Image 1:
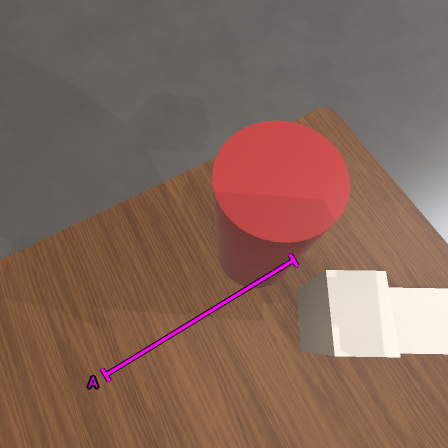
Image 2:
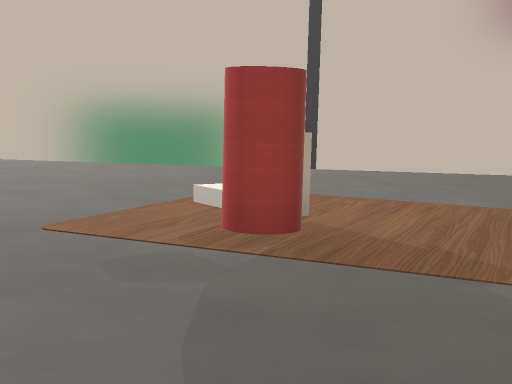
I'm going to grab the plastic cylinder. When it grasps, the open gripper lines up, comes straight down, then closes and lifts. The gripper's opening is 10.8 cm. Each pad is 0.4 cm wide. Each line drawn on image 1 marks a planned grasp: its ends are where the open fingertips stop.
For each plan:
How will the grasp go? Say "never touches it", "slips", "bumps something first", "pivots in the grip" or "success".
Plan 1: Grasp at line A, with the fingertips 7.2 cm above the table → bumps something first
